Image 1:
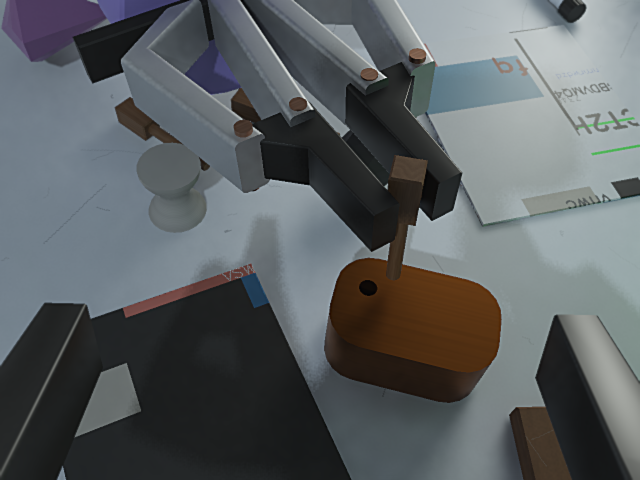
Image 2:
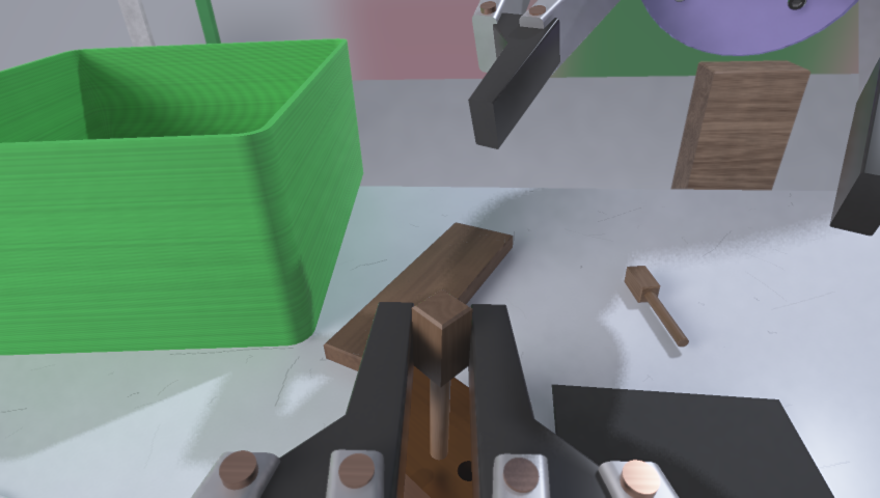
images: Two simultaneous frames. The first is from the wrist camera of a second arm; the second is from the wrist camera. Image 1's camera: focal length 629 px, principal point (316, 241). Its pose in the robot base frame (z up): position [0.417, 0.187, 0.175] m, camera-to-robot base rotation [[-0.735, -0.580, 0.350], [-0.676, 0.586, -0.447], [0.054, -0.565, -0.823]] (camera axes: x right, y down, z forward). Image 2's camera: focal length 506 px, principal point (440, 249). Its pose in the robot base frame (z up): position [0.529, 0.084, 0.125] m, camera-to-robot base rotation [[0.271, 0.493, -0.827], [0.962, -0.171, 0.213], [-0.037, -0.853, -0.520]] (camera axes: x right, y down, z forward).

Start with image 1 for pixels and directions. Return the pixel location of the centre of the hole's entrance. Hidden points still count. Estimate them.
(368, 287)
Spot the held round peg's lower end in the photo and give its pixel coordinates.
(393, 274)
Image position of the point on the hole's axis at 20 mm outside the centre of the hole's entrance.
(377, 248)
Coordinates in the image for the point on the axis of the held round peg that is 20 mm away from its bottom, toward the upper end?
(399, 231)
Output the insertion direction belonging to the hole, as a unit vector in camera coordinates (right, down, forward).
[-0.05, 0.57, 0.82]
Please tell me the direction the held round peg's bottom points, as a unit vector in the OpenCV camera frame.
[0.02, 0.58, 0.81]
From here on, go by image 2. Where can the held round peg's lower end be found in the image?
(439, 452)
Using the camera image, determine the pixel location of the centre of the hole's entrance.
(468, 470)
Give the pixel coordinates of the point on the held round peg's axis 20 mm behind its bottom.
(440, 394)
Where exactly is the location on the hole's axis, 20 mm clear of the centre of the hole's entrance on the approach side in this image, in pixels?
(468, 410)
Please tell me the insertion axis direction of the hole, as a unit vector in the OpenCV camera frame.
[0.04, 0.85, 0.52]
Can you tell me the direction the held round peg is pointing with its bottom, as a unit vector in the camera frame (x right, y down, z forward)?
[-0.01, 0.82, 0.57]
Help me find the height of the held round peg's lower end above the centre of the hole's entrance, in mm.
4.2
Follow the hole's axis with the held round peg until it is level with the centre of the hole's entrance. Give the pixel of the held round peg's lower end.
(439, 464)
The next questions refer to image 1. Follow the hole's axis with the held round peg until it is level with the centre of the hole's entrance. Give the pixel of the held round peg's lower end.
(390, 282)
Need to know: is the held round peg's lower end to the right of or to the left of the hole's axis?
Right
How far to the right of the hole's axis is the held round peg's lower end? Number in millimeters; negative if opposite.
+5.8
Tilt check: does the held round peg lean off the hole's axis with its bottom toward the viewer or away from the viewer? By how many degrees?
0 degrees
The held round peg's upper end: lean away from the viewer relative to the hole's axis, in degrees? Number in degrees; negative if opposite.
0
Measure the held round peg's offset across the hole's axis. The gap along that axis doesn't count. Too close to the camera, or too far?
Too far.
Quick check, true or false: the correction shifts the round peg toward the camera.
True
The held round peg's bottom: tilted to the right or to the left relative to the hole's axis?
Right
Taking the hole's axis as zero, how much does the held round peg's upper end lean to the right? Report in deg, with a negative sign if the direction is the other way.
-4
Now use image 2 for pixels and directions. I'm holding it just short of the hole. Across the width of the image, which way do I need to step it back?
To the right.
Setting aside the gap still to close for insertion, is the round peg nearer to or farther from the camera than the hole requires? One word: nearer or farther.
farther
